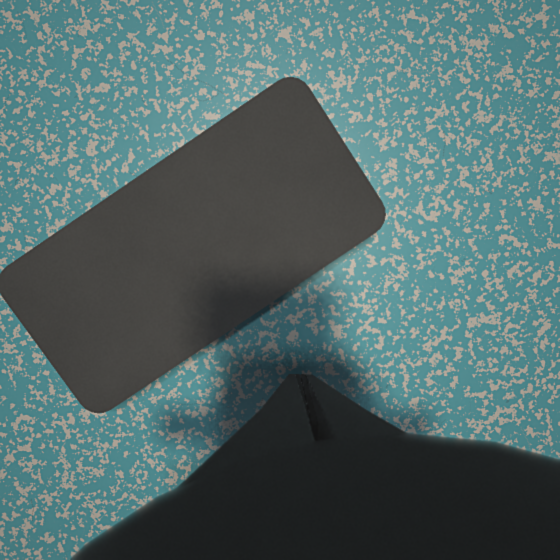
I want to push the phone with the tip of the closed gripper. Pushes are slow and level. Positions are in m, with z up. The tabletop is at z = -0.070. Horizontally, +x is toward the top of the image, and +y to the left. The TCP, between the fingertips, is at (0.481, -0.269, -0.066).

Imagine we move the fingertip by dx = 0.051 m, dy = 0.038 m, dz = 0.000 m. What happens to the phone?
It slides along with almost no turn.

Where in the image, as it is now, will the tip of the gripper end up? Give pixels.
(202, 263)

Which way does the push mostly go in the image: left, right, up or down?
up

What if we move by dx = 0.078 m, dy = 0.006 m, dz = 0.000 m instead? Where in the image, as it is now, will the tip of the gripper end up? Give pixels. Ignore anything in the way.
(284, 194)

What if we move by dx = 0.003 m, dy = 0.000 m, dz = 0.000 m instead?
(300, 385)
